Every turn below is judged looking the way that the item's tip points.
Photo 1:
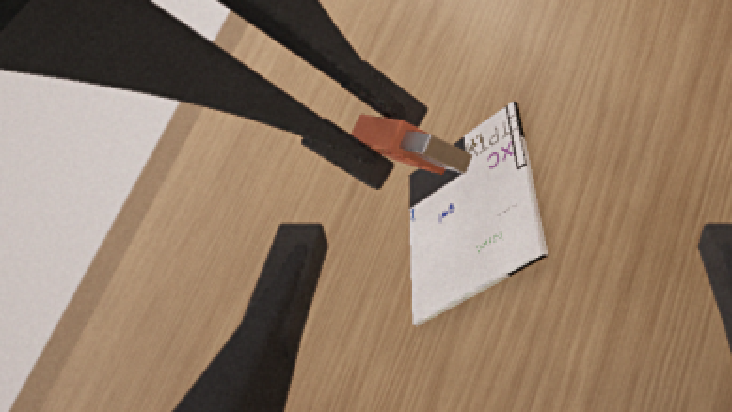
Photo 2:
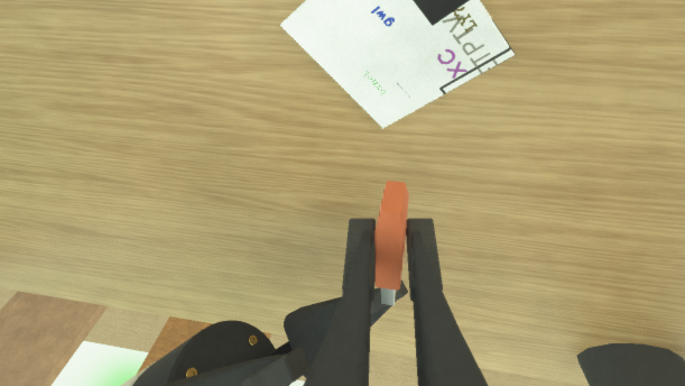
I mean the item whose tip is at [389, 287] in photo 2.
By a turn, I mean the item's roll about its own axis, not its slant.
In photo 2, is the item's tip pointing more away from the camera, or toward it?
Away
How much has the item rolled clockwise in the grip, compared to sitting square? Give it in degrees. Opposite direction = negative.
8.7
